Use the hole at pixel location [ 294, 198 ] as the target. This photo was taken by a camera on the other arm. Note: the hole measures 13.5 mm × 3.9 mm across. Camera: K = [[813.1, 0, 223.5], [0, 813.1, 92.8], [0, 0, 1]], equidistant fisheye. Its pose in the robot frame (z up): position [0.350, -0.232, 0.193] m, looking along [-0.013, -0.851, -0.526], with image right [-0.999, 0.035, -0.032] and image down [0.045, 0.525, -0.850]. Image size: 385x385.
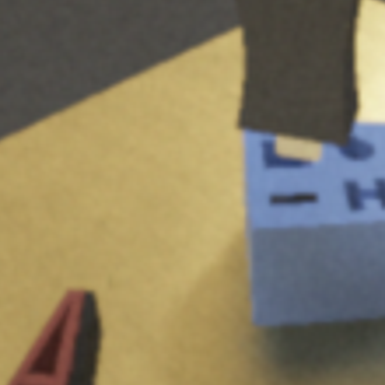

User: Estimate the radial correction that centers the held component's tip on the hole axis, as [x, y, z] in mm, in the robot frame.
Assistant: [-0.4, -12.5, 0.0]

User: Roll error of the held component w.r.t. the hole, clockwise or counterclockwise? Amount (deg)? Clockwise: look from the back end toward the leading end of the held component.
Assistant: Hard to tell from this view: somewhere between 33 degrees clockwise and 1 degree counterclockwise. I'd look again from closer, or from another side.

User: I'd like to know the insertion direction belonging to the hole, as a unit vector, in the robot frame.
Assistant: [0.00, 0.00, -1.00]

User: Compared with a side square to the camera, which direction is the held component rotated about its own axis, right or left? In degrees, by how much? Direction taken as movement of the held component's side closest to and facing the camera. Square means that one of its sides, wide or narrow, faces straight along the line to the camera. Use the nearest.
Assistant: Can't tell exactly from this view: somewhere between 30 degrees left and 3 degrees right. I'd look again from closer, or from another side.

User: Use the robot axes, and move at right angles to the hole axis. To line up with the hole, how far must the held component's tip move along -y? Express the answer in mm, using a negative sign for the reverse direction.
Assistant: 12.5

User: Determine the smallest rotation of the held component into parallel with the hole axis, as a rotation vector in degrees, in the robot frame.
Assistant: [0, 0, 0]

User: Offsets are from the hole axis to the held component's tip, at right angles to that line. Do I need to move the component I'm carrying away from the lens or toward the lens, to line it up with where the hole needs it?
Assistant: I need to move it away from the lens.

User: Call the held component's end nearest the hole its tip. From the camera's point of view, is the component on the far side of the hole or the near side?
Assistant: The near side

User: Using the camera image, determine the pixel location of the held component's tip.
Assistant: (299, 155)

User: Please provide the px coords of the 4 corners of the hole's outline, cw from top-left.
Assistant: (271, 195), (315, 193), (316, 201), (272, 204)

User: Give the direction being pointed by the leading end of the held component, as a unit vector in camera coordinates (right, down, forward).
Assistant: [0.03, 0.85, 0.53]

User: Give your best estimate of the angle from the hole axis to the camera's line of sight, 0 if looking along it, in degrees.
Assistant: 51 degrees

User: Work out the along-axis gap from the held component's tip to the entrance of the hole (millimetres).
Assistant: 25.4 mm

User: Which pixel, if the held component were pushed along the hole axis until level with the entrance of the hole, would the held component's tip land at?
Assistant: (297, 226)

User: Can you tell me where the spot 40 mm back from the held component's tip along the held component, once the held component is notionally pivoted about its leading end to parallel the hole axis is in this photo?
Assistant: (301, 23)
